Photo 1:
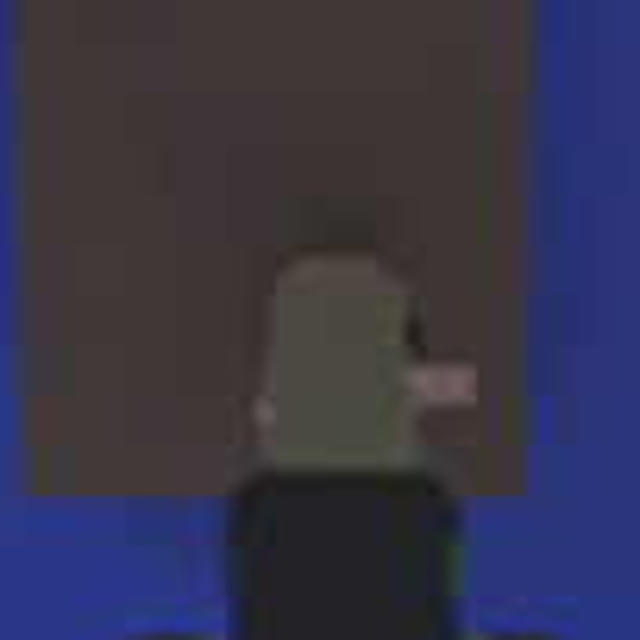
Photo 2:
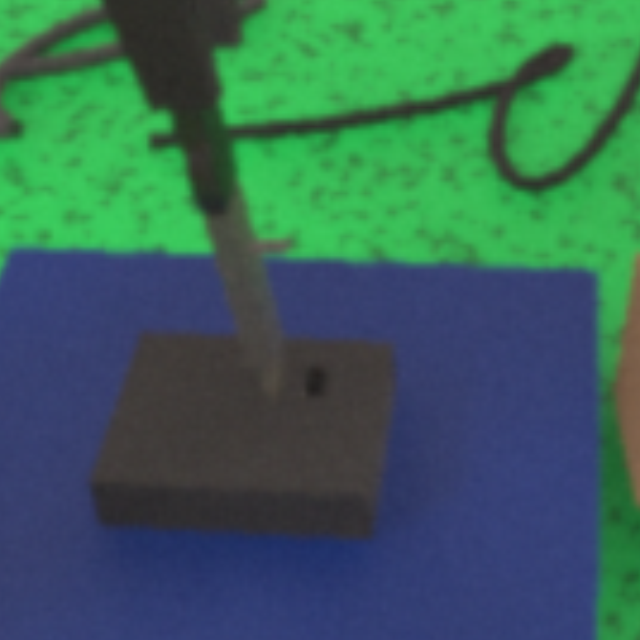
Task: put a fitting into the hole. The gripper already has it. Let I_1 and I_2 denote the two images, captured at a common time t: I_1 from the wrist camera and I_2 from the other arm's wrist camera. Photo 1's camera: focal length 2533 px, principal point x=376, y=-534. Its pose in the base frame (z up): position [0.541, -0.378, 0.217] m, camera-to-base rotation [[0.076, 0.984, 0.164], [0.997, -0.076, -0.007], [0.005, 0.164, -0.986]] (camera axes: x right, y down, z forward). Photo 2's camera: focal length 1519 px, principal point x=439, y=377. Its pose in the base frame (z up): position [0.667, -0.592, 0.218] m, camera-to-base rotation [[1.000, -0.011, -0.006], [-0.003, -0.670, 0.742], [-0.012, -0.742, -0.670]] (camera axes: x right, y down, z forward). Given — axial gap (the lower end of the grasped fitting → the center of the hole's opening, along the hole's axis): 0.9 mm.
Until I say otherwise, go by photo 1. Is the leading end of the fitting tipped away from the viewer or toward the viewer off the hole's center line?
away
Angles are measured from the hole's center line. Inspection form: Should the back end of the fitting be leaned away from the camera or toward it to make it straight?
The back end should be leaned 8.1° away from the camera.
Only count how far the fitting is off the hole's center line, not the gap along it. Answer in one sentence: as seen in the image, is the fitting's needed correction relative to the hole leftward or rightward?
Its needed correction is rightward.
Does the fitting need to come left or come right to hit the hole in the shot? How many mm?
Right, 2.8 mm
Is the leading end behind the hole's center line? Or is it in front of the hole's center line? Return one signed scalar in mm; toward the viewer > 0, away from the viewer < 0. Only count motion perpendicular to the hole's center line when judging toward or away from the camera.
6.7
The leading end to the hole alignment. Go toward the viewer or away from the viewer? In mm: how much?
6.7 mm away
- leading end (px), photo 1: x=339, y=271
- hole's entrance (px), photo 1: x=374, y=345
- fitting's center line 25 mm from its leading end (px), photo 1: x=340, y=395
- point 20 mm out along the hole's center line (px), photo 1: x=375, y=486
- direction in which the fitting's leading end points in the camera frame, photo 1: [-0.02, -0.02, 1.00]
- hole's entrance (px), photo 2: x=315, y=381
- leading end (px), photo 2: x=276, y=386
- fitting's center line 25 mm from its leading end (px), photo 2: x=244, y=277
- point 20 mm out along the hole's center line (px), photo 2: x=308, y=297
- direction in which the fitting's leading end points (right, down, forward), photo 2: [0.15, 0.75, 0.64]
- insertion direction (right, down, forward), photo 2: [0.01, 0.74, 0.67]
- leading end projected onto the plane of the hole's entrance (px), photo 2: x=277, y=389
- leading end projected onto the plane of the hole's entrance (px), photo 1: x=339, y=265
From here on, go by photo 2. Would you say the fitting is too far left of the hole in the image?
Yes
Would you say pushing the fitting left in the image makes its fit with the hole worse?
Yes
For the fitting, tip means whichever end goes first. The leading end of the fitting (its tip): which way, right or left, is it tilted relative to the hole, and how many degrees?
Right, 7.7°
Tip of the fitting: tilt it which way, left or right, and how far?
7.7° to the left
